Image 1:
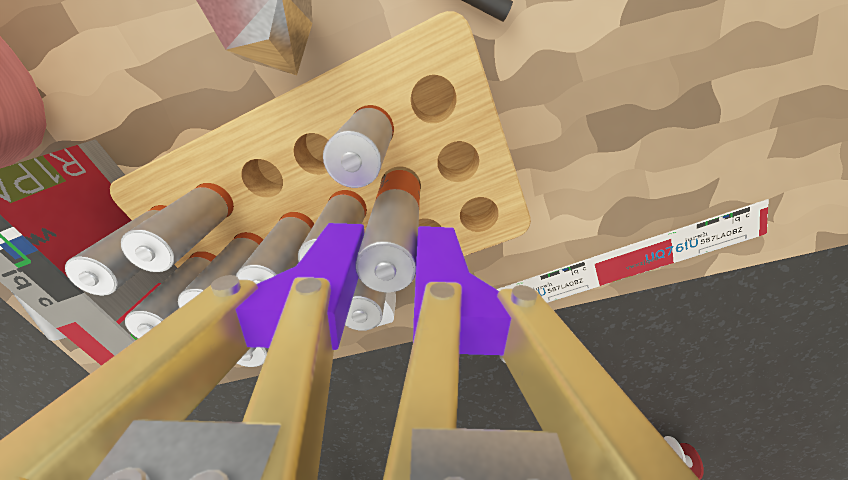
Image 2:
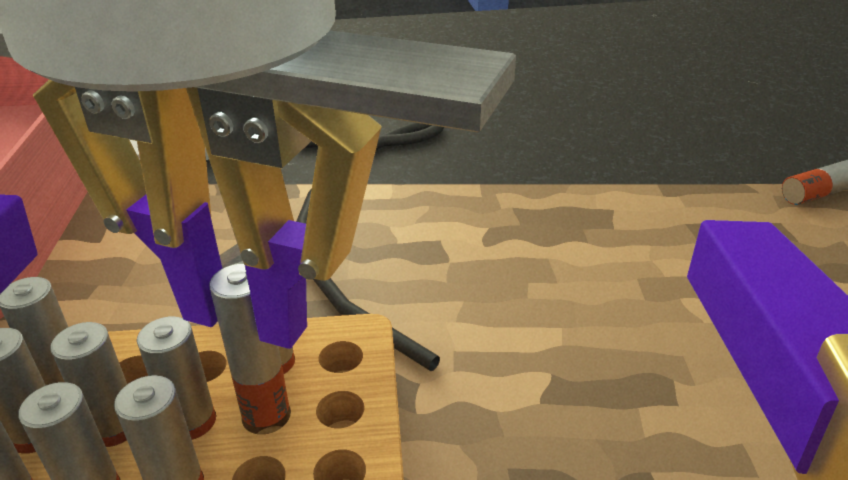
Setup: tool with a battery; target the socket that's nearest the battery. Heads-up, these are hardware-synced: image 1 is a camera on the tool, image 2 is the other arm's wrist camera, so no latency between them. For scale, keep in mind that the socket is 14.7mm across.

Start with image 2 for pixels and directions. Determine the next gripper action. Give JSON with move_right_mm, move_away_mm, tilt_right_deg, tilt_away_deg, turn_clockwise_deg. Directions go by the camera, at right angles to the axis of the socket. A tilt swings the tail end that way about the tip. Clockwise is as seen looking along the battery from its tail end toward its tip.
{"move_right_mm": 0.0, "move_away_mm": 0.0, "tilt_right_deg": 0, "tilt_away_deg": 0, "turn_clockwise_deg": 0}
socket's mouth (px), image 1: x=400, y=186
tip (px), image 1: x=400, y=188
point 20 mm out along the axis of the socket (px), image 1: x=396, y=209
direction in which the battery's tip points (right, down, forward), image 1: [0.01, -0.50, 0.87]
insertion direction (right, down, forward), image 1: [0.01, -0.50, 0.87]
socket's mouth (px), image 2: x=266, y=414
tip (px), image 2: x=265, y=408
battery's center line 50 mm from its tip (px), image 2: x=237, y=279
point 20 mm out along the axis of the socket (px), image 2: x=256, y=368
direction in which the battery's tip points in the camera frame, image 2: [0.01, 0.81, 0.58]
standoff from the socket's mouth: 2.7 mm
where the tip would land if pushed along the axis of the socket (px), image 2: x=266, y=414
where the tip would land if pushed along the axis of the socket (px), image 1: x=400, y=186
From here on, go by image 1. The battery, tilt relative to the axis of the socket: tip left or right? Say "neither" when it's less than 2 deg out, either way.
neither
